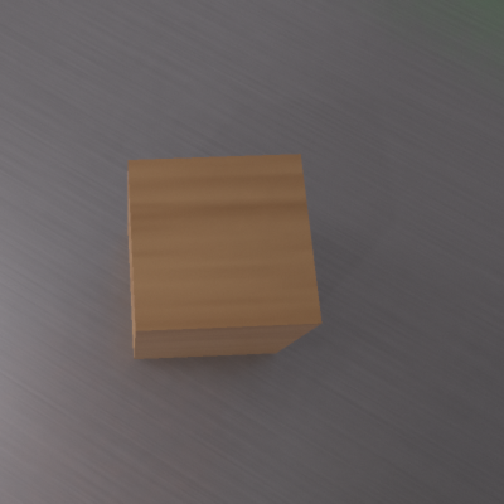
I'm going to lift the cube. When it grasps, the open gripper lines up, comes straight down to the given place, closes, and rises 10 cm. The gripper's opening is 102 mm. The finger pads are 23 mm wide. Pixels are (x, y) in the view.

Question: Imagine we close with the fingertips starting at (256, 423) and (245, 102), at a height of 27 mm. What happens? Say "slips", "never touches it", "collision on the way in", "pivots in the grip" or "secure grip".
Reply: secure grip
